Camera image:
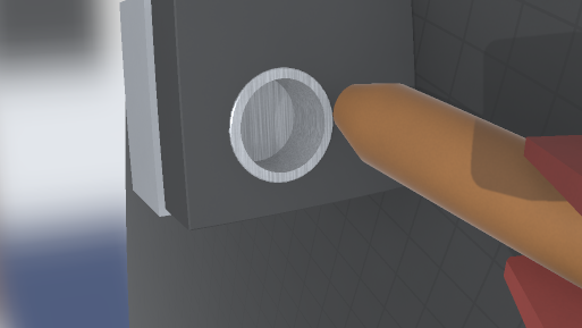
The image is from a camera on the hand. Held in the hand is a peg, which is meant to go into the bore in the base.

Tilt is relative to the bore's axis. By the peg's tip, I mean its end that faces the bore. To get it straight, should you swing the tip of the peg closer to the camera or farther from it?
farther

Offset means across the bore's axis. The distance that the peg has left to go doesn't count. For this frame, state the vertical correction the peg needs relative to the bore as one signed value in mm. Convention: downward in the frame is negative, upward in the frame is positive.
-11.0 mm

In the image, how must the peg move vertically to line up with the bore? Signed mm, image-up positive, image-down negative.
-11.0 mm

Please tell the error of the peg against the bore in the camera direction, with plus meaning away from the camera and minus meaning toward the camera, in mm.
+21.6 mm

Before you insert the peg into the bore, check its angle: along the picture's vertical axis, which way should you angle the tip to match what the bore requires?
Down

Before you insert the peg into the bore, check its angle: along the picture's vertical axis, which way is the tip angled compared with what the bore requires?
Up
